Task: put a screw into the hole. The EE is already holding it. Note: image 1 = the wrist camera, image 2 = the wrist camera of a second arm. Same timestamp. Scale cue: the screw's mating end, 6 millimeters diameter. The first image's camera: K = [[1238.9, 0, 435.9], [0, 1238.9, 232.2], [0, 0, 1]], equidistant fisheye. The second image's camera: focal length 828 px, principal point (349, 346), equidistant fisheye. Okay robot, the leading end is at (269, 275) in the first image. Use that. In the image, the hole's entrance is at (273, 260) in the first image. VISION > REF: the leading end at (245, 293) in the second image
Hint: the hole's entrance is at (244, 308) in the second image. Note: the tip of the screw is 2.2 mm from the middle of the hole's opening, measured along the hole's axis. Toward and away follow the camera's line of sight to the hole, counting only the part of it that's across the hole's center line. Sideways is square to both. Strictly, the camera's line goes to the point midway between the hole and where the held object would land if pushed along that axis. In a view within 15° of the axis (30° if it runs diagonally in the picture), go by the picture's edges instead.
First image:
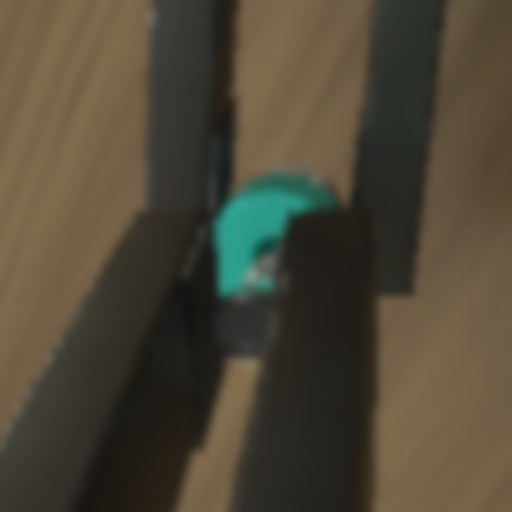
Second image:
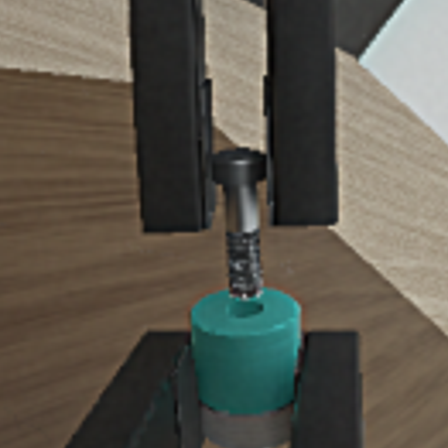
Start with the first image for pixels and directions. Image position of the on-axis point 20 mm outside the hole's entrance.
(258, 299)

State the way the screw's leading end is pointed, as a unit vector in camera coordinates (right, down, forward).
[-0.03, -0.23, 0.97]

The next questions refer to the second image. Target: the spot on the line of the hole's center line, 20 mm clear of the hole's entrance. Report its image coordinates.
(237, 201)

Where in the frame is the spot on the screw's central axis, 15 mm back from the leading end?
(241, 213)

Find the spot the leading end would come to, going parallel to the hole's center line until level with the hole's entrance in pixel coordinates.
(246, 304)

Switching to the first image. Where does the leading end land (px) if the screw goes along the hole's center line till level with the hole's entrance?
(271, 271)

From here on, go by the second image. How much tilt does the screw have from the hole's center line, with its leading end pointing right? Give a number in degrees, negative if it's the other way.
0

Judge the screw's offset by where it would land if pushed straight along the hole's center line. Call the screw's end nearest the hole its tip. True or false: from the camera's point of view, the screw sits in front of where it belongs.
False

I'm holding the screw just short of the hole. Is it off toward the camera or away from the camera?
It's off away from the camera.

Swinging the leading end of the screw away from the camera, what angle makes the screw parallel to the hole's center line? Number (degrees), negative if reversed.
0
